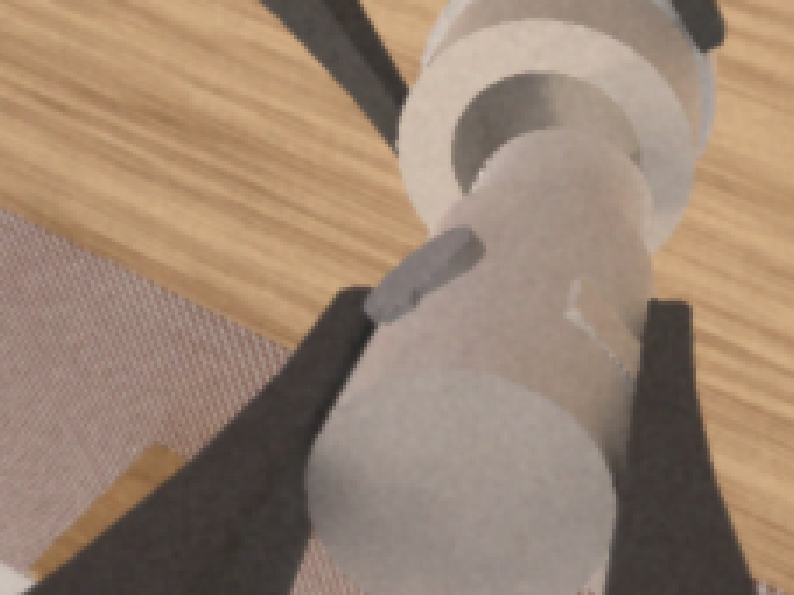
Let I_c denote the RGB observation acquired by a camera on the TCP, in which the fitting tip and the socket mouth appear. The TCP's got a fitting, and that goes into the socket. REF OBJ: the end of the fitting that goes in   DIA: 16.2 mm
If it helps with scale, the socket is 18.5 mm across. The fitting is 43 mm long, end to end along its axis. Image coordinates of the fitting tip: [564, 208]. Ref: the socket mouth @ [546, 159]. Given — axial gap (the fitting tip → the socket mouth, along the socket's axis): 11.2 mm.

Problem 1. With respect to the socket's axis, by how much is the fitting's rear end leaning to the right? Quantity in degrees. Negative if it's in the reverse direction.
-2
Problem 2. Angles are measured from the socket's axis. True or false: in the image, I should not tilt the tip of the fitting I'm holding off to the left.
False
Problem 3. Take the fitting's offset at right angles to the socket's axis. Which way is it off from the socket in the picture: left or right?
Right
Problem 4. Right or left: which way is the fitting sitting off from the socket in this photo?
right
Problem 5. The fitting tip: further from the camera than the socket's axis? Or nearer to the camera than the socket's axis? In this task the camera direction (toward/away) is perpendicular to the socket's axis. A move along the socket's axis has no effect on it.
nearer
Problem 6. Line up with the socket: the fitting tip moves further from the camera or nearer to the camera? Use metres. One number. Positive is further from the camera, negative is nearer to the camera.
0.0015
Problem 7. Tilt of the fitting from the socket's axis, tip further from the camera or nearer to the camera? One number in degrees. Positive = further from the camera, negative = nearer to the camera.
2
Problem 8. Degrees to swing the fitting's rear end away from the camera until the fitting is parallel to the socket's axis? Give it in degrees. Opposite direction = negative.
2
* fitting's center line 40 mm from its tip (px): [470, 477]
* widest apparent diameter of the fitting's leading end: 173 px
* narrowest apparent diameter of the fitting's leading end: 154 px
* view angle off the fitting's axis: 26°
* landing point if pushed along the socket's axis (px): [579, 155]
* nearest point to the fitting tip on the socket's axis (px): [528, 213]
